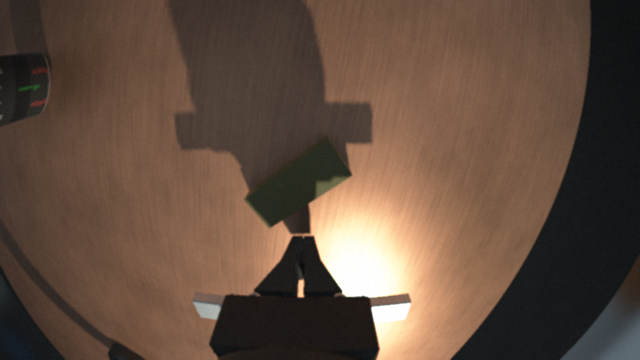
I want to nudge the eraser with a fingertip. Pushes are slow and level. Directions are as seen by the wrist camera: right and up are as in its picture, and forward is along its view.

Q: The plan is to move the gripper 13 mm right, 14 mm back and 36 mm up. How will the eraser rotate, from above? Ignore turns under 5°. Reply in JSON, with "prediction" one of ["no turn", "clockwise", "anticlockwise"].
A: {"prediction": "anticlockwise"}

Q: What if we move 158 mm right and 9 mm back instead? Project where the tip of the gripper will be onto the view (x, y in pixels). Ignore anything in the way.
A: [528, 232]

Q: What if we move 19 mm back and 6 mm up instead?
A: [301, 242]

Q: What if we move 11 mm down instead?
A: [304, 261]
